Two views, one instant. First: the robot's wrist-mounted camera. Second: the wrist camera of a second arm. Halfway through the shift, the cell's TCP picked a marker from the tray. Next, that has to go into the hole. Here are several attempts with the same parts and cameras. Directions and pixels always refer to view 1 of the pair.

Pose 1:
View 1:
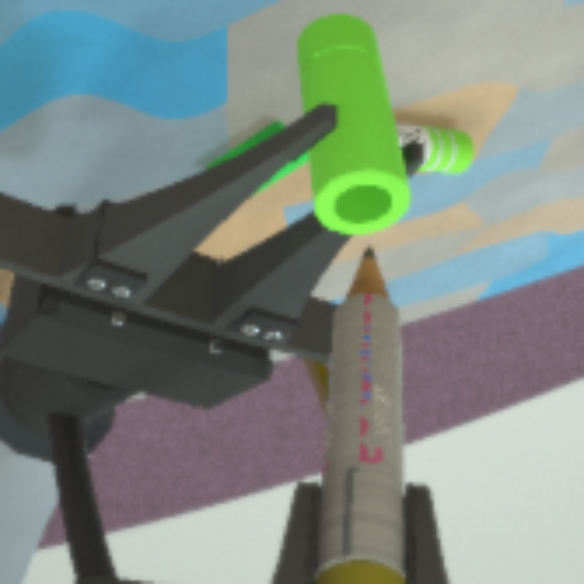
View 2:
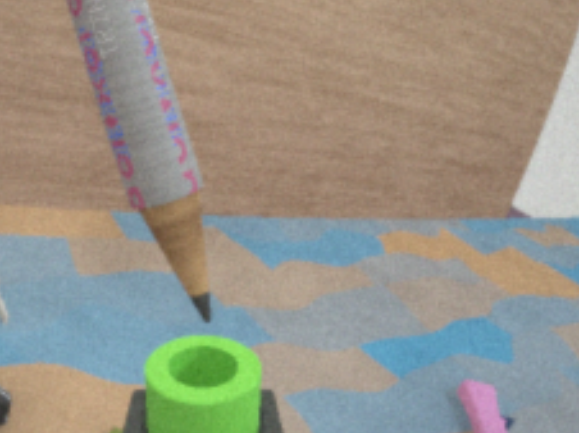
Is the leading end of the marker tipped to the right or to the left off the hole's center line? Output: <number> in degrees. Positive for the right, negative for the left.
6

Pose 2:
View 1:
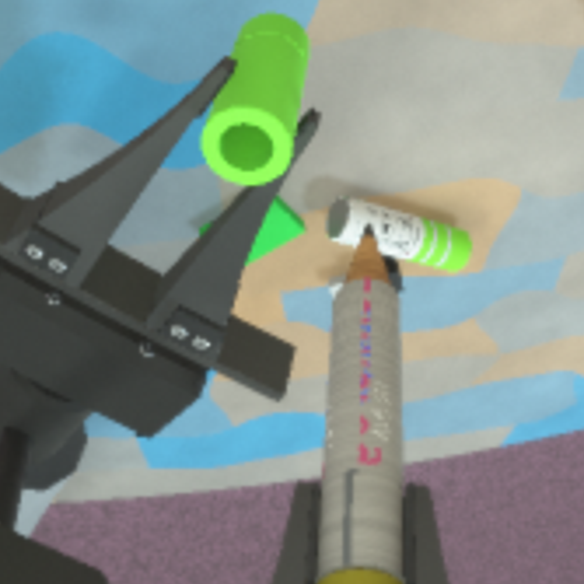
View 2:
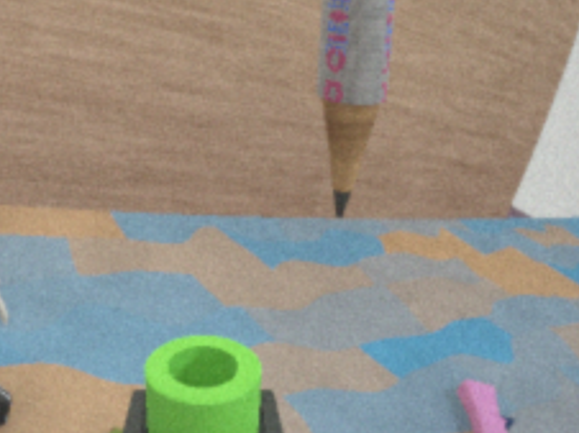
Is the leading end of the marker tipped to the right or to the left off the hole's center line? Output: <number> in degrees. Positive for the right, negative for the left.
0

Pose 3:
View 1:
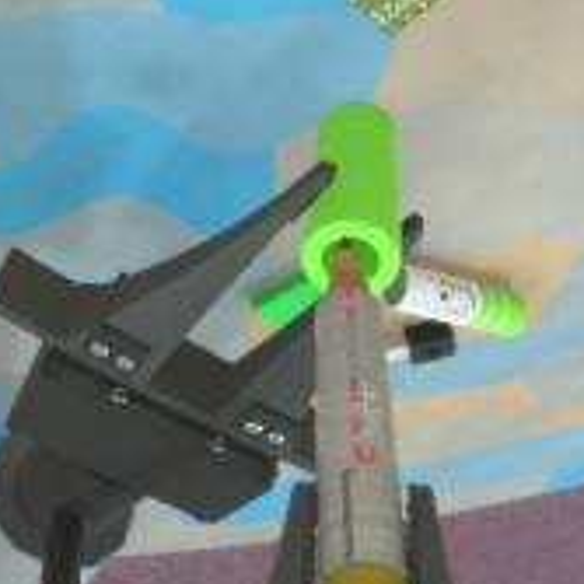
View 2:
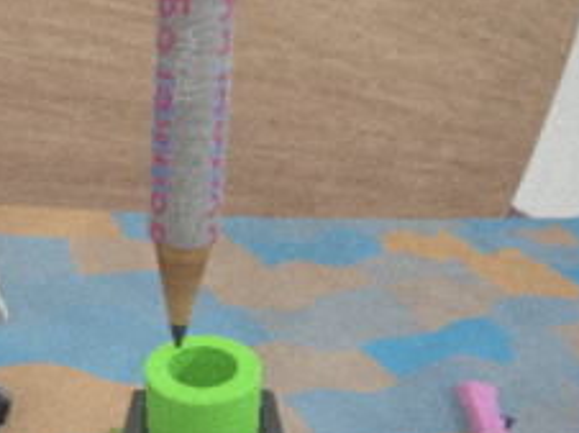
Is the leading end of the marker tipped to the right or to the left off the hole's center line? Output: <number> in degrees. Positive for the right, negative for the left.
-4

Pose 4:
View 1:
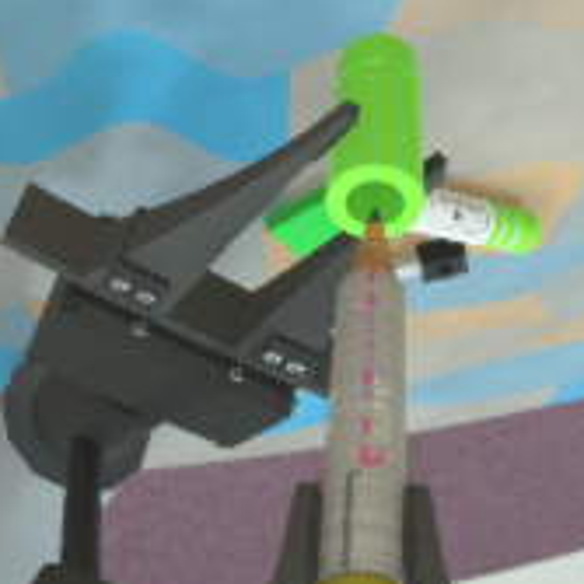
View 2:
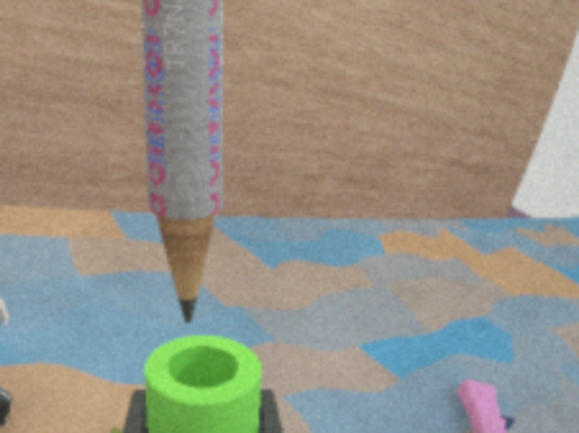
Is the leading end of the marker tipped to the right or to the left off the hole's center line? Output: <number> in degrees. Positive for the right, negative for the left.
1

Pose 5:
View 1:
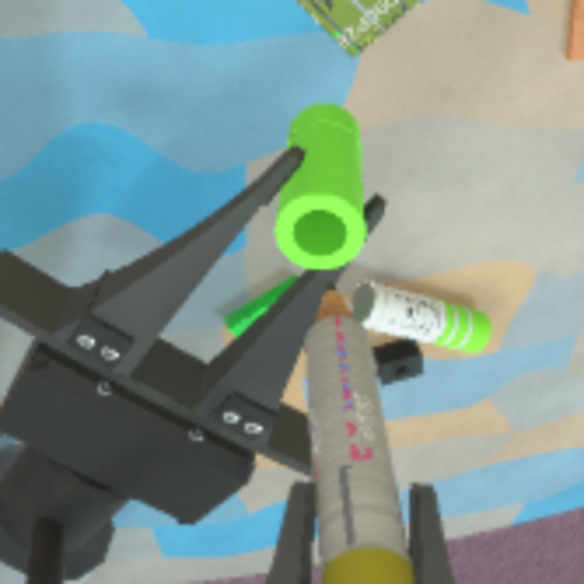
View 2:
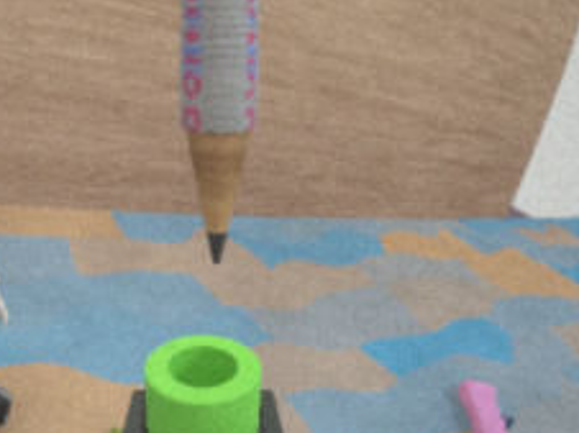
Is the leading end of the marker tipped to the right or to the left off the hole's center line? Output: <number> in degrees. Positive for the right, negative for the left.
-4
